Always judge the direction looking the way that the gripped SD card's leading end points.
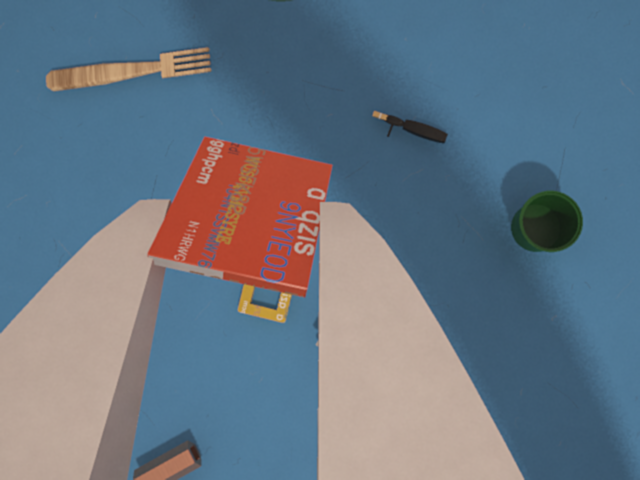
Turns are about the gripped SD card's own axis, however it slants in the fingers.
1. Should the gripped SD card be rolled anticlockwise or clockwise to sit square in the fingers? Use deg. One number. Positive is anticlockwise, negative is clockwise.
9
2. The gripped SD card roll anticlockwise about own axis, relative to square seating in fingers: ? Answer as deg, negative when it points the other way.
-9
